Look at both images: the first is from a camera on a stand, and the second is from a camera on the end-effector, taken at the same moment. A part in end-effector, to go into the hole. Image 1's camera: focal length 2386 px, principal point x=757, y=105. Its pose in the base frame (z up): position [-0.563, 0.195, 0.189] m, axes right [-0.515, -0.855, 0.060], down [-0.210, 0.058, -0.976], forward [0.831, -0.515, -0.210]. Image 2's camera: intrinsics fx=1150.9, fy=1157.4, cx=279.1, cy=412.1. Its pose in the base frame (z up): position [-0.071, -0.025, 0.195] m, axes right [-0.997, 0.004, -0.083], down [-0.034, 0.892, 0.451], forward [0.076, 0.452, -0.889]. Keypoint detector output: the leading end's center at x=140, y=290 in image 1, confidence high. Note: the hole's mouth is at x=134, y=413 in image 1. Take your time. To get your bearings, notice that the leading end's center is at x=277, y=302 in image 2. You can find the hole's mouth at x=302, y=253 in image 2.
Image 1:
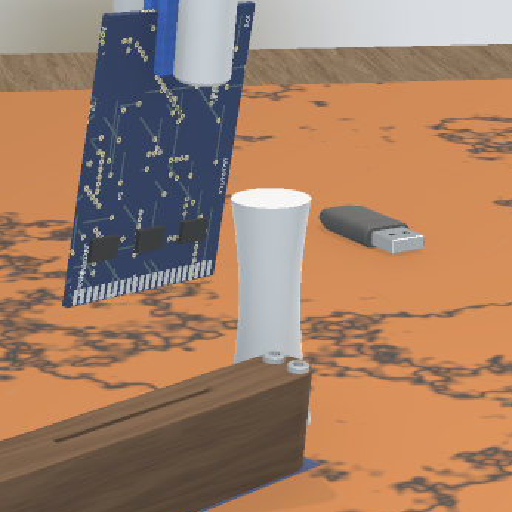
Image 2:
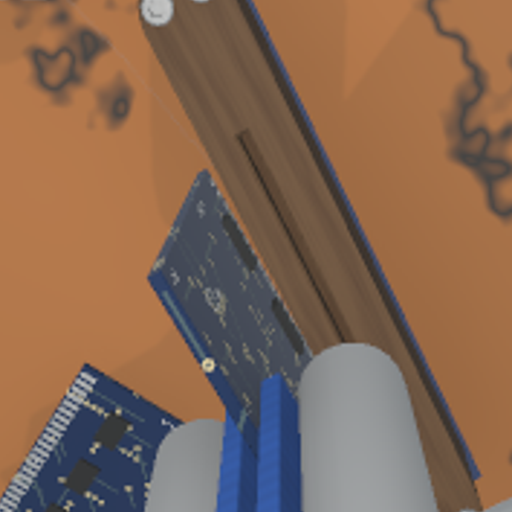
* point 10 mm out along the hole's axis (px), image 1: x=137, y=371
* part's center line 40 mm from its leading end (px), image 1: x=165, y=119
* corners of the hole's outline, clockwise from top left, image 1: x=51, y=438, x=206, y=386, x=211, y=389, x=57, y=441
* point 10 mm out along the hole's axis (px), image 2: x=303, y=270
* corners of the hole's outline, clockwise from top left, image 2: x=237, y=138, x=247, y=133, x=362, y=359, x=353, y=364
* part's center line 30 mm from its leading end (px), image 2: x=275, y=361
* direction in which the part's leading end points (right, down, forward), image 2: [0.01, -0.35, 0.94]
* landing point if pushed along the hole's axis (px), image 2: x=277, y=250
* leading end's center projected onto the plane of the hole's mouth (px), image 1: x=131, y=405
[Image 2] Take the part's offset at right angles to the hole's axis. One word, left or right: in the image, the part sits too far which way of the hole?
left
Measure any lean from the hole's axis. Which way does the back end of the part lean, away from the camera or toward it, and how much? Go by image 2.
Toward the camera, 4 degrees.
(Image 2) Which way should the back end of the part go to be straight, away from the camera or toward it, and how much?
Away from the camera, 4 degrees.
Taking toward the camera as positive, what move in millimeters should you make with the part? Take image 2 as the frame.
-0.7 mm
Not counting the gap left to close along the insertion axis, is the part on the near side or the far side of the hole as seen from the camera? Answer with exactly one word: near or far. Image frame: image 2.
near
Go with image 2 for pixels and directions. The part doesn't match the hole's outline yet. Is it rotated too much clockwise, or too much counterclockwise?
It's rotated too much counterclockwise.
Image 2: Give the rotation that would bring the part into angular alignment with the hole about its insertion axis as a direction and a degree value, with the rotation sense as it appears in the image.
clockwise 3 deg
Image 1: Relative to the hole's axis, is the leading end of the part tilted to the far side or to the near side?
near side
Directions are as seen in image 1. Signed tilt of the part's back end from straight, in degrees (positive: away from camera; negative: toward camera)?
+2°
